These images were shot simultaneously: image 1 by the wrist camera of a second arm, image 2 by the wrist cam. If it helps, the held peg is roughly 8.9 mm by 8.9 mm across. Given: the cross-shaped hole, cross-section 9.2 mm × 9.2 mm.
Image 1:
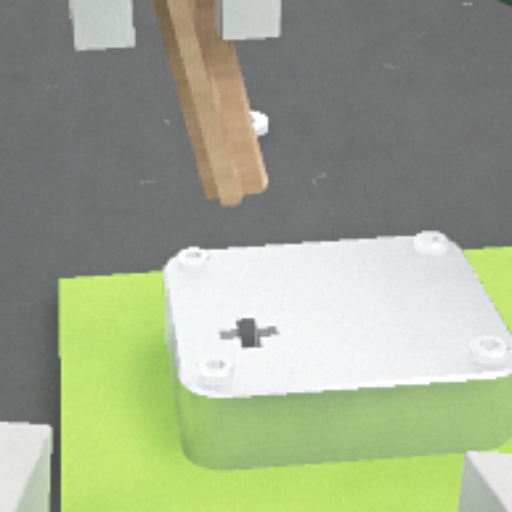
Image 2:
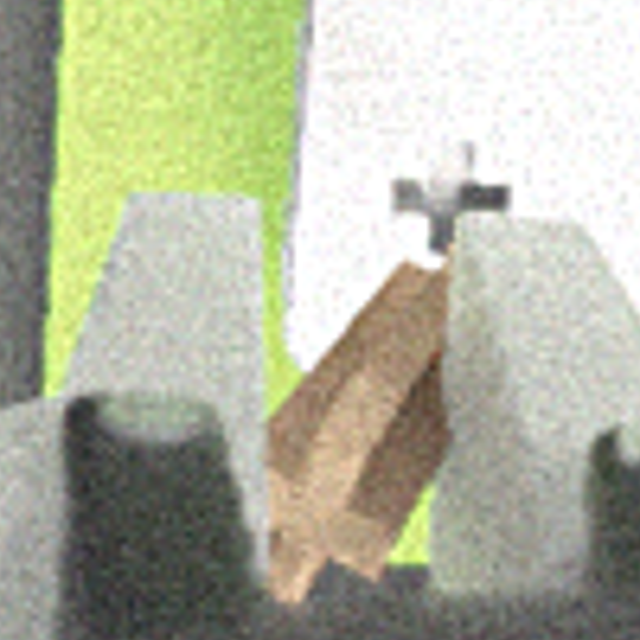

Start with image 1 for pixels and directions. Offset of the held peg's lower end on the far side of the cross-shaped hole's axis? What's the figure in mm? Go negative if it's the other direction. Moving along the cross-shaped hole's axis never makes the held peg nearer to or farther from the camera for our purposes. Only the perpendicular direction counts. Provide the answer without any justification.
0
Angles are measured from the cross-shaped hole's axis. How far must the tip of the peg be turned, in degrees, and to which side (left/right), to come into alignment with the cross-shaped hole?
13.4 degrees, left
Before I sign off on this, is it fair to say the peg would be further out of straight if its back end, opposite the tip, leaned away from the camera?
Yes
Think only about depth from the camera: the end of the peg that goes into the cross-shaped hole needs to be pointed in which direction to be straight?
Away from the camera
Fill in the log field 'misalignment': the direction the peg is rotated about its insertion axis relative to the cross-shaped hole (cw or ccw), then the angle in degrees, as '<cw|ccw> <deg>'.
cw 19.2
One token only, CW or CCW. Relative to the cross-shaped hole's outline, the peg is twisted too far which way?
CW
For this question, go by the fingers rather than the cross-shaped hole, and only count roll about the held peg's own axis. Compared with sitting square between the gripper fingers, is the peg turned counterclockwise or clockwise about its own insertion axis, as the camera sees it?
Clockwise
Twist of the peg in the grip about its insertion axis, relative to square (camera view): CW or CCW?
CW
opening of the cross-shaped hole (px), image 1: [248, 331]
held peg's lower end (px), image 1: [238, 194]
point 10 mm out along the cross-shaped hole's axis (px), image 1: [248, 275]
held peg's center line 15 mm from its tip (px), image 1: [212, 97]
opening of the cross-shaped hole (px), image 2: [451, 199]
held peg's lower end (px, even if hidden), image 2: [454, 297]
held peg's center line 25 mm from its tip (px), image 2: [395, 386]
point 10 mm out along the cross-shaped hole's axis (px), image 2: [461, 237]
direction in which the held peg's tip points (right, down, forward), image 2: [0.26, -0.16, 0.95]
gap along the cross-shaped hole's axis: 24 mm
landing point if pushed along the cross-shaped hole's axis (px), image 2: [430, 200]
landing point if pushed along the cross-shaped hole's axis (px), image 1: [238, 333]
